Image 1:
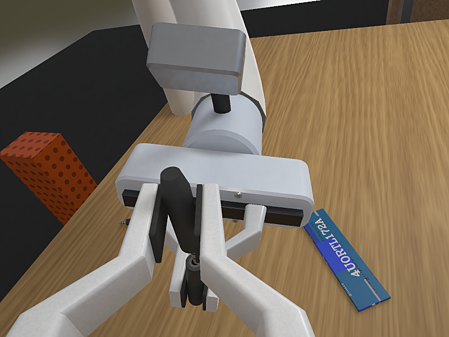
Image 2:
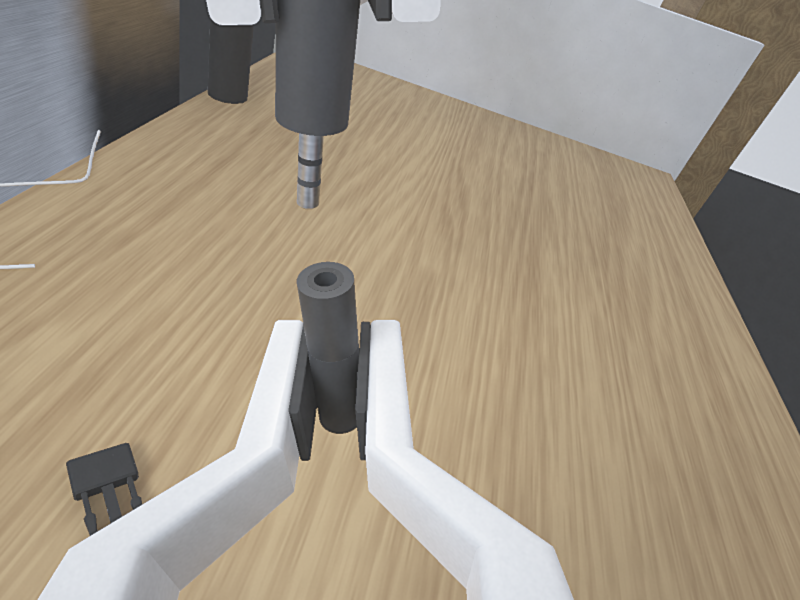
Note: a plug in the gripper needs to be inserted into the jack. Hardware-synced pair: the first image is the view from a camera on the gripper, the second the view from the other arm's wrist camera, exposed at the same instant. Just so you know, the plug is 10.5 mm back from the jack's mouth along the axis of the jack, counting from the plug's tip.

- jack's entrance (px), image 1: (195, 261)
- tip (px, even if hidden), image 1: (197, 261)
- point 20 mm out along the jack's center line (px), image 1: (194, 236)
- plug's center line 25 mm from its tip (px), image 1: (186, 225)
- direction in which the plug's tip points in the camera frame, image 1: [0.11, 0.74, 0.66]
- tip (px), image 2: (307, 205)
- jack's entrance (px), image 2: (325, 279)
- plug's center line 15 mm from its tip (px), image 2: (312, 112)
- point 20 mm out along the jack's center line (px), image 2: (312, 167)
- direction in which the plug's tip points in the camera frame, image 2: [-0.16, 0.74, 0.65]
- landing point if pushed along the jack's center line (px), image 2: (314, 258)
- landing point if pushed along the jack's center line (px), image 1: (198, 273)
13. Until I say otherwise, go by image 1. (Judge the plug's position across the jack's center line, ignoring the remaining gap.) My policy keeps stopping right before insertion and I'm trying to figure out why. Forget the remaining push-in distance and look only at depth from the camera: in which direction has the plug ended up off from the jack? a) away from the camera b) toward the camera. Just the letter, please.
b
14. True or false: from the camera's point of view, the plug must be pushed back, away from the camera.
True
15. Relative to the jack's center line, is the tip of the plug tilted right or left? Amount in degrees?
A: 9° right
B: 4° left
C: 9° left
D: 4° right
A
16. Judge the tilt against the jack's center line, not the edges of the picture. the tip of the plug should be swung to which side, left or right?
left
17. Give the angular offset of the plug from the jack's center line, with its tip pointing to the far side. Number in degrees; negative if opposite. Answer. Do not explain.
-1
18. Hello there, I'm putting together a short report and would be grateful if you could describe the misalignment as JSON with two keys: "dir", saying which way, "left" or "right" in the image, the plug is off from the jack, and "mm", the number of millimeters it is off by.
{"dir": "right", "mm": 1}
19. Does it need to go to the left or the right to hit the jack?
left
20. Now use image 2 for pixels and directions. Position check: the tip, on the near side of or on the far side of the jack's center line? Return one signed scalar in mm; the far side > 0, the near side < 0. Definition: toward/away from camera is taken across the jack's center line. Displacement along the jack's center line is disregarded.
+6
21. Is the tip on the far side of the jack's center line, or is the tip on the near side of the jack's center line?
far side
